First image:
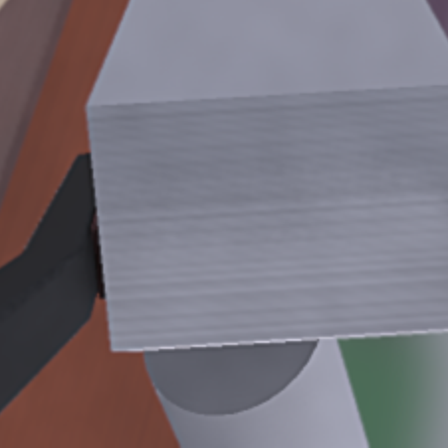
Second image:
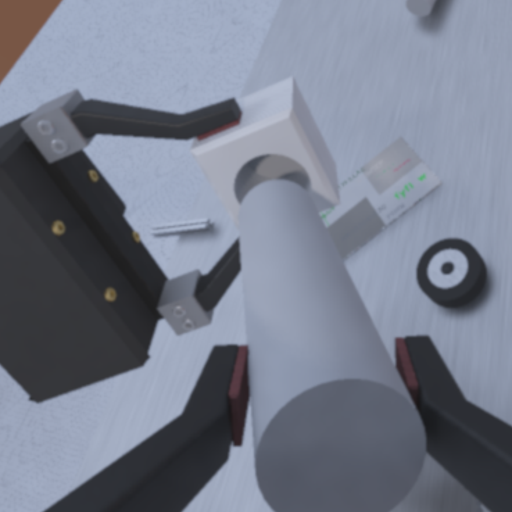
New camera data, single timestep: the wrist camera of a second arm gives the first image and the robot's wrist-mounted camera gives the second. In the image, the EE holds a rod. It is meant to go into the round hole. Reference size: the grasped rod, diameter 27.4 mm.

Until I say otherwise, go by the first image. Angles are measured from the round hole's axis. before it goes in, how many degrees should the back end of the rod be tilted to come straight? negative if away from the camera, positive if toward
+12°
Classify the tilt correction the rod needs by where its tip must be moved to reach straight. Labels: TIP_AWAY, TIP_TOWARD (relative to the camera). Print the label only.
TIP_AWAY
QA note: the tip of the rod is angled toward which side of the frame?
Left
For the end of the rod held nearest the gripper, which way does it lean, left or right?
right
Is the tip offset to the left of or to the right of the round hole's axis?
left
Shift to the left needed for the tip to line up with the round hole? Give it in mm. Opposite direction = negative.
-4.9
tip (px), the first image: [233, 319]
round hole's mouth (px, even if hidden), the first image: [262, 244]
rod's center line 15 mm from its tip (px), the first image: [257, 384]
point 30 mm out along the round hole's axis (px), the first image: [273, 421]
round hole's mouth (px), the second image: [272, 188]
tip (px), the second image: [277, 217]
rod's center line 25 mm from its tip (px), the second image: [284, 243]
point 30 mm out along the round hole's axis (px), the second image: [268, 236]
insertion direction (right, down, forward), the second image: [-0.03, -0.44, 0.90]
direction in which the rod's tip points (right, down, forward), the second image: [-0.16, -0.19, 0.97]
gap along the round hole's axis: 12.1 mm
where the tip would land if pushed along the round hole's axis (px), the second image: [278, 198]
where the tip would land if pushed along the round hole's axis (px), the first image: [228, 246]
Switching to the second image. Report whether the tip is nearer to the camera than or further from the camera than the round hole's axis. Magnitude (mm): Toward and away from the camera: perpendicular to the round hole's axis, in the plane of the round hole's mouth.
4.3 mm further
